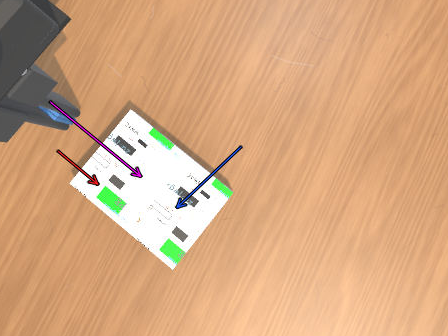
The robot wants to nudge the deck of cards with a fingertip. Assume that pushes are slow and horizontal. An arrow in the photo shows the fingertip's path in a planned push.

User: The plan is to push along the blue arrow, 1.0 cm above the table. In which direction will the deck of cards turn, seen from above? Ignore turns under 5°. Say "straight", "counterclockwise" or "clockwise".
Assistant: clockwise
